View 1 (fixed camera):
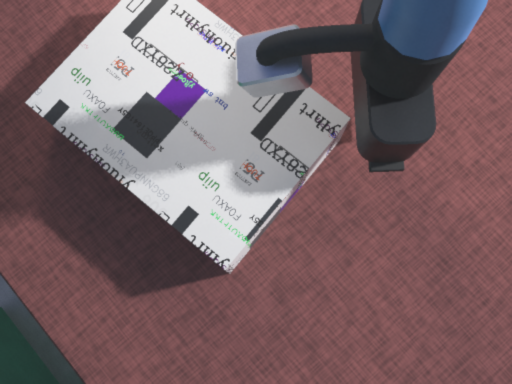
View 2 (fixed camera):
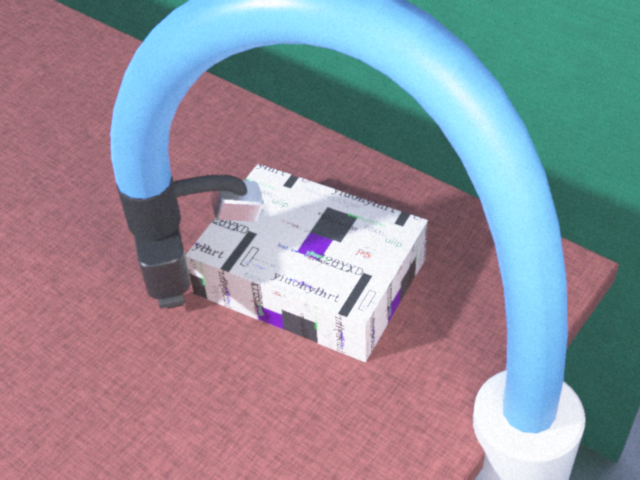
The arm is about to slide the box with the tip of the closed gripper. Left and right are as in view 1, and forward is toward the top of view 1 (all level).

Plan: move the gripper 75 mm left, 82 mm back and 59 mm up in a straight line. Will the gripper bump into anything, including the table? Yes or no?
Yes
